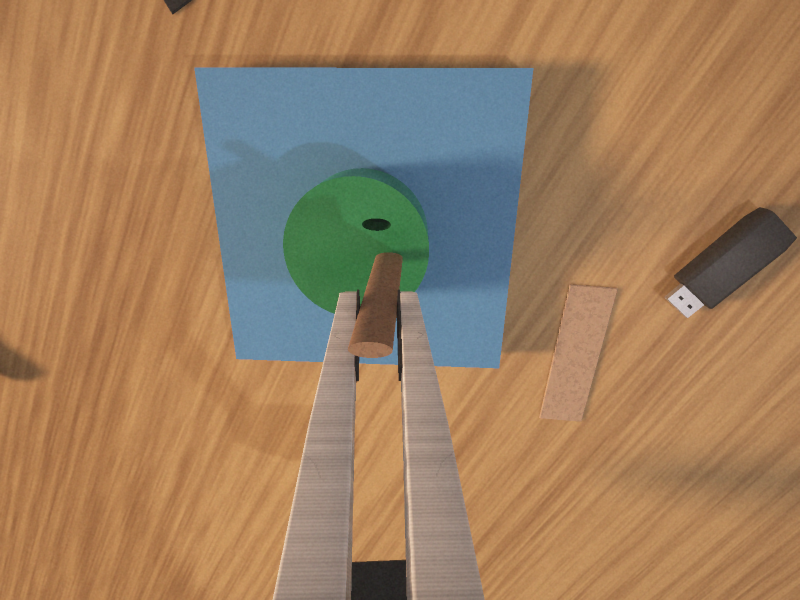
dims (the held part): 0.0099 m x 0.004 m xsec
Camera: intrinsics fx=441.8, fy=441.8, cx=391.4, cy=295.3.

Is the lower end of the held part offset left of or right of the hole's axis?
right
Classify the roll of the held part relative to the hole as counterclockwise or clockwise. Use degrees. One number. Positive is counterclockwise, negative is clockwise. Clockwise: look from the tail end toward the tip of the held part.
0
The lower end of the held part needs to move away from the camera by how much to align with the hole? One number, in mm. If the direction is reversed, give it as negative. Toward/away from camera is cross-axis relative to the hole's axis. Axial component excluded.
-10.0
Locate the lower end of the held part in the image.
(389, 257)
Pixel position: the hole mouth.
(376, 224)
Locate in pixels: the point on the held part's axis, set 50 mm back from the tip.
(377, 315)
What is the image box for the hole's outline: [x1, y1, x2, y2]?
[362, 218, 390, 230]
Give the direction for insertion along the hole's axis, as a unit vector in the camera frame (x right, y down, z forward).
[0.06, -0.38, 0.92]
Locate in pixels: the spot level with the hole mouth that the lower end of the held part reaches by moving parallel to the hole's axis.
(389, 256)
